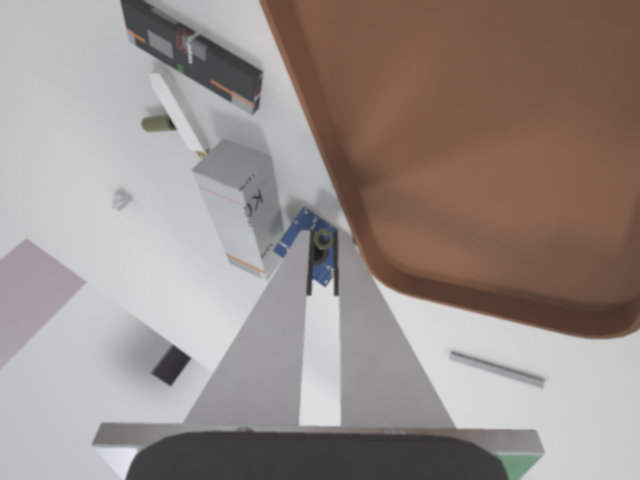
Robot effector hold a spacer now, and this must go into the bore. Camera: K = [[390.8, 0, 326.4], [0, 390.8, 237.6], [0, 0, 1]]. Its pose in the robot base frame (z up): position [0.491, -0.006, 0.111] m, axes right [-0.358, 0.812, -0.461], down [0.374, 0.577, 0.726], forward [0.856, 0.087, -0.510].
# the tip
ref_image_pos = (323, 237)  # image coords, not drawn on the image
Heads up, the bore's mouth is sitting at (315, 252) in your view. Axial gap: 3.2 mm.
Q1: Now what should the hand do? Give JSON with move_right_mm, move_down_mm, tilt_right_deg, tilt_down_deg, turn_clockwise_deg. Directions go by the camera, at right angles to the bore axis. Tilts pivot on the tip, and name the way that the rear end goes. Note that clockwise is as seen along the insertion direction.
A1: {"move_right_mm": -4.2, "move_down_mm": 7.6, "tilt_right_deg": 1, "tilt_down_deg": 4, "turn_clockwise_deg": 0}

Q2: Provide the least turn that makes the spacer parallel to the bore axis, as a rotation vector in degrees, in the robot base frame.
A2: [-2, 3, -3]

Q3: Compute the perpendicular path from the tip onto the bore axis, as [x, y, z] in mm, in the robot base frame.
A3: [5.0, 1.0, 7.0]

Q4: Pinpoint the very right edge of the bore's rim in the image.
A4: (323, 252)

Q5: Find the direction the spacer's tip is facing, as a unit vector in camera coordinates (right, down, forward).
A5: [-0.01, -0.04, 1.00]

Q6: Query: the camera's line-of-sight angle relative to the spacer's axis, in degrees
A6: 2

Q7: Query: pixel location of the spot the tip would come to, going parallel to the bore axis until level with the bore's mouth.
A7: (323, 236)

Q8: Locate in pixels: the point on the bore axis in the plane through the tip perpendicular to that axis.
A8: (315, 253)
